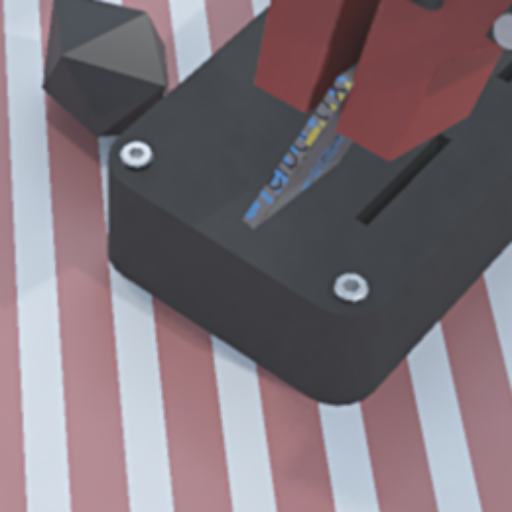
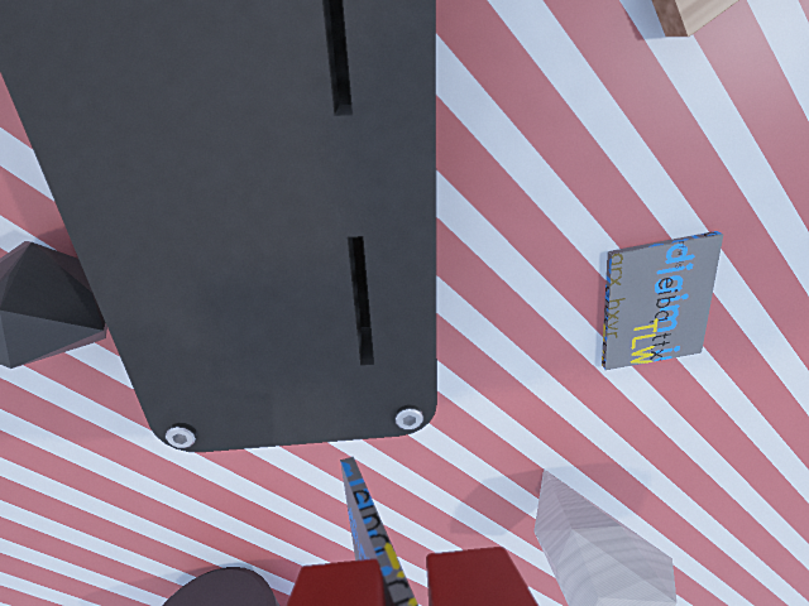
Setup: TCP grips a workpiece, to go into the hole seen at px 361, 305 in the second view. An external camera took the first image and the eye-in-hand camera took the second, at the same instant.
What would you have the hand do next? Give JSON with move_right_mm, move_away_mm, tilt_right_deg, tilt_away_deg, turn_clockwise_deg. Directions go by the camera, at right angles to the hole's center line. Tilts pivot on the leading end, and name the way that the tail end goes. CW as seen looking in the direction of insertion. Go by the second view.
{"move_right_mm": 0.2, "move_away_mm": -28.8, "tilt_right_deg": -14, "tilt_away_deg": 16, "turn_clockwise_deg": 0}
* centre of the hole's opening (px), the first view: [404, 178]
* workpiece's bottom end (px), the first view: [291, 191]
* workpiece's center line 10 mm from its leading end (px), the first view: [320, 148]
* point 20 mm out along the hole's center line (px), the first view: [417, 92]
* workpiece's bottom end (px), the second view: [356, 522]
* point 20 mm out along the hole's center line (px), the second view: [360, 383]
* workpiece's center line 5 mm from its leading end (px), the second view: [364, 544]
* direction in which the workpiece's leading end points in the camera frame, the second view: [-0.33, -0.22, 0.92]
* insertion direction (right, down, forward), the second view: [-0.07, -0.49, 0.87]
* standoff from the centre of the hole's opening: 19 mm
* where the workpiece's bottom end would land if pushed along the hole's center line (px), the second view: [358, 433]
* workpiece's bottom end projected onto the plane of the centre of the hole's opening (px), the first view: [283, 273]
